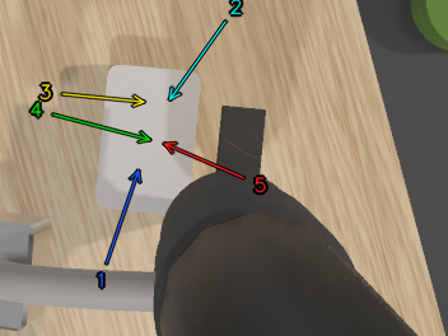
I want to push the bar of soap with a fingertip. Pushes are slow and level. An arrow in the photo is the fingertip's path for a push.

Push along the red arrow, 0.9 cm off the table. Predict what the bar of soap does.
It slides along with almost no turn.
